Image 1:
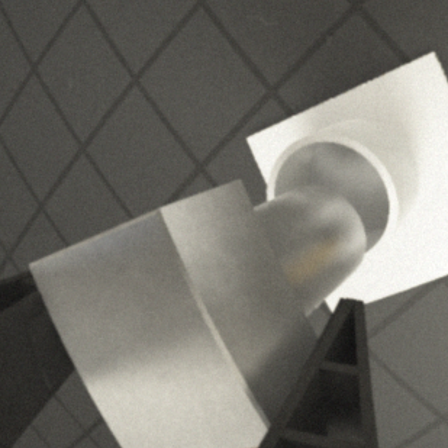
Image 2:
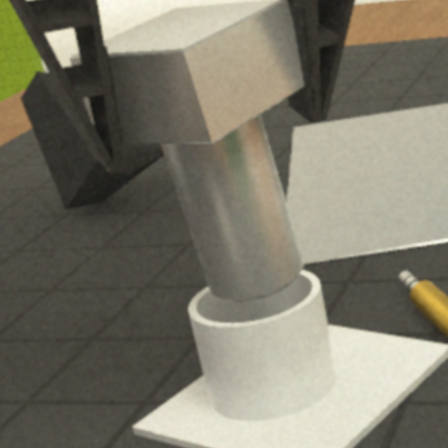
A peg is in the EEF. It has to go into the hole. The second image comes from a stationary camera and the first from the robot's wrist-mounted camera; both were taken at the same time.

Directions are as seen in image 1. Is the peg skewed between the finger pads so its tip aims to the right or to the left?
right
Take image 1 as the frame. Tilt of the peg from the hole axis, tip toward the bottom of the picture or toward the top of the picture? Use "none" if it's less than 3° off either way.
none
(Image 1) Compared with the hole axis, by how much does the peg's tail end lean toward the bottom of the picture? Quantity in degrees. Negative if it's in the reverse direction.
0
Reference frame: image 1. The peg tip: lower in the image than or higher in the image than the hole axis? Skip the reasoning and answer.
lower
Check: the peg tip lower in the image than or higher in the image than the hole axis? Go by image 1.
lower
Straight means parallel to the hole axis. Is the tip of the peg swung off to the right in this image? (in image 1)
Yes.
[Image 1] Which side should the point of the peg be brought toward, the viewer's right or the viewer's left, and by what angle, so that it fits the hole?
The viewer's left, 5°
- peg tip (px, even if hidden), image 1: [321, 232]
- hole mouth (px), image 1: [330, 202]
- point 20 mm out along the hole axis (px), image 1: [294, 229]
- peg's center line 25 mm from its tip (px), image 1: [261, 272]
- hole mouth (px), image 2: [254, 295]
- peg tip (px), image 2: [258, 281]
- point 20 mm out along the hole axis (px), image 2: [237, 214]
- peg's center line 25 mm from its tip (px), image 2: [227, 180]
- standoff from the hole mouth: 5.3 mm
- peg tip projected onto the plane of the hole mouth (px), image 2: [263, 303]
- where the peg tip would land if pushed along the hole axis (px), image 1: [329, 225]
